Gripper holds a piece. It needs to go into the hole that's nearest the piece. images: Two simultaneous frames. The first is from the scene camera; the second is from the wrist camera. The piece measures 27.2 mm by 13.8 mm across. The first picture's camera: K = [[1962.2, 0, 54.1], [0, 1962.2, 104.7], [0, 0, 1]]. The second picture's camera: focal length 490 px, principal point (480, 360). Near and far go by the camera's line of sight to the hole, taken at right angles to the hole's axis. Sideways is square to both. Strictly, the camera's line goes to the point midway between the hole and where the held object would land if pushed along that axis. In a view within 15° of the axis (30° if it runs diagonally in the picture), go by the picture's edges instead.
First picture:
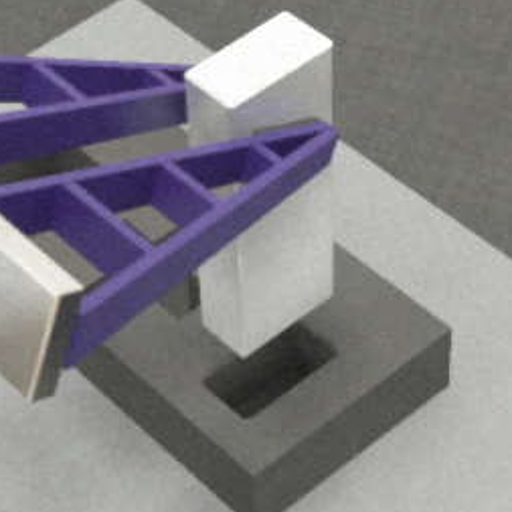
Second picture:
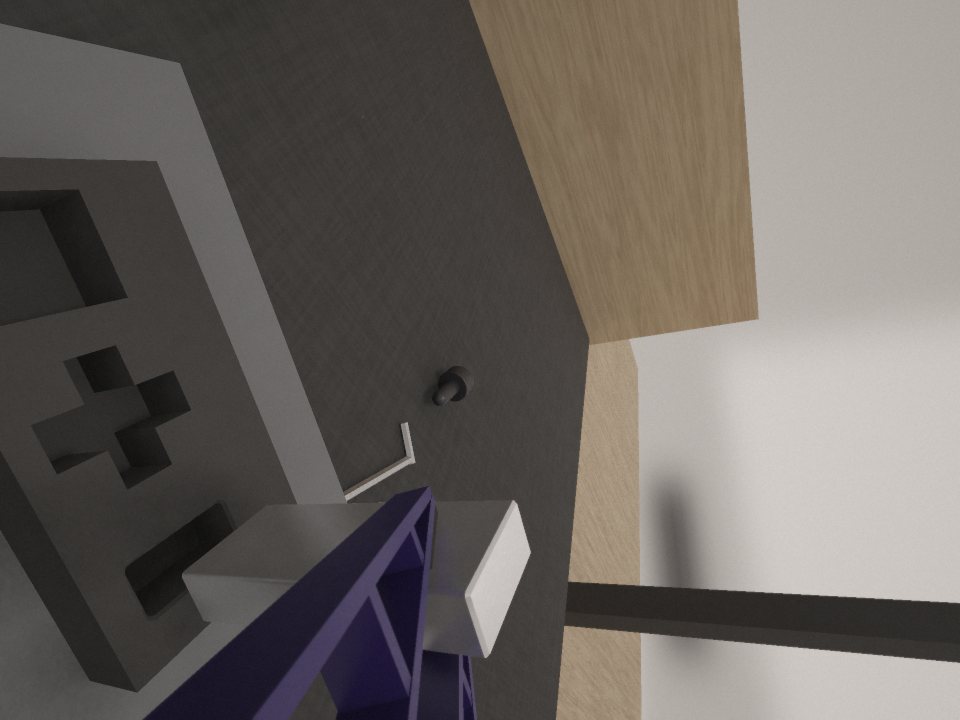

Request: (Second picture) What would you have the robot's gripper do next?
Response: It's lined up and straight, so slide it straight in.
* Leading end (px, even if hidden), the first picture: (268, 310)
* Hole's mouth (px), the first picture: (269, 365)
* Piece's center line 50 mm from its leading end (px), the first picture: (261, 145)
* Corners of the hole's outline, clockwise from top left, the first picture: (199, 380), (292, 314), (339, 351), (245, 419)
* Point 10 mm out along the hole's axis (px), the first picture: (268, 336)
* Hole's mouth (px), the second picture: (189, 555)
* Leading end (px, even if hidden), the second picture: (237, 558)
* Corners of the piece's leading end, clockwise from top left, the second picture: (182, 574), (266, 507), (282, 545), (204, 618)
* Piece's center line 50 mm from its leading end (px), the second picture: (400, 565)
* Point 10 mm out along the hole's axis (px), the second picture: (214, 556)
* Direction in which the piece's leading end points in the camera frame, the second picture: [-0.90, 0.14, 0.42]
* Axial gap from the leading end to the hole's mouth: 19 mm
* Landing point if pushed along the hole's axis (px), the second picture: (189, 555)
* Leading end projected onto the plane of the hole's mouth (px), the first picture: (270, 366)
